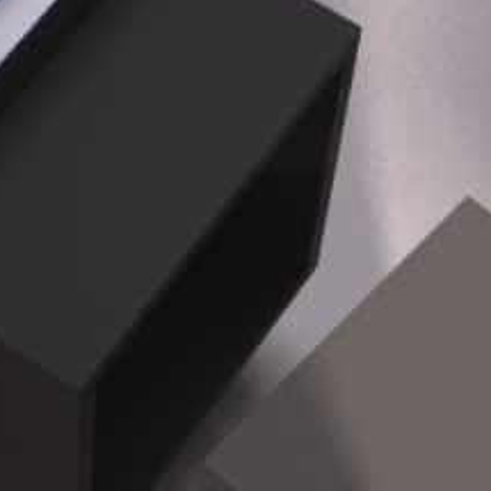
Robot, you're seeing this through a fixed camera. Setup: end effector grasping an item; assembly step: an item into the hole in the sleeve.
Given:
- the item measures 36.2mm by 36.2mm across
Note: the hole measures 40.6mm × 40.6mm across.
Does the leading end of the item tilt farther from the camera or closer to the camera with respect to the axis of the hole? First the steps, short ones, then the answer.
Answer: Leading end at [321, 414]
10 mm back along its center line: [403, 482]
If it were straight, that would be at [412, 471]
The difference has a component of 0.8 px closer to the camera
At about 1.34 px/mm, that's 0.8 / 1.34 = 0.6 mm
Its rear end leans asin(0.6 / 10) = 3° that way, so its leading end points farther from the camera
Answer: Farther
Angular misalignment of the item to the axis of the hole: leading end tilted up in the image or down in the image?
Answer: Up
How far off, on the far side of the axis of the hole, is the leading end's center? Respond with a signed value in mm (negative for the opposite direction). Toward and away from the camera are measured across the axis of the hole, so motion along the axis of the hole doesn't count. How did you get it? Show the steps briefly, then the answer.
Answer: Leading end at [321, 414], hole at [213, 321]
Gap along the axis ≈ 13.7 mm
Pushed straight in, it lands at [199, 338]
Its miss has a component of 2.5 px closer to the camera
Scale that way ≈ 2.26 px/mm
Offset = 2.5 / 2.26 = 1.1 mm
Answer: -1.1
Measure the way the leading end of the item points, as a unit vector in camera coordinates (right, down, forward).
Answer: [-0.74, -0.56, 0.37]
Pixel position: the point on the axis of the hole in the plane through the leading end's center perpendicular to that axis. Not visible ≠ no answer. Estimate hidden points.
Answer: [334, 396]
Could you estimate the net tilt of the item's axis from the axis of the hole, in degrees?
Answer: 8°
